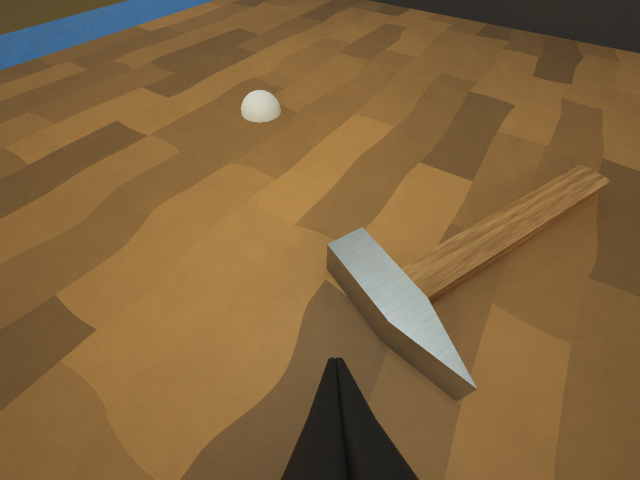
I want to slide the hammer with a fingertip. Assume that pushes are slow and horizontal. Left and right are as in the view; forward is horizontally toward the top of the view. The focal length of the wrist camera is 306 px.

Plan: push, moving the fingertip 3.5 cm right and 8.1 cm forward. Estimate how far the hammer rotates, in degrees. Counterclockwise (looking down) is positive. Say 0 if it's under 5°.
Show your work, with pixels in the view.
The push goes from (335, 360) to (381, 243).
In the view, it goes mostly up.
The center of mass is at (400, 287). Projected to the push's height, it's at (403, 280).
The push's line passes left of the center of mass.
Pushing up, left of the center of mass, turns it clockwise.
Answer: -24
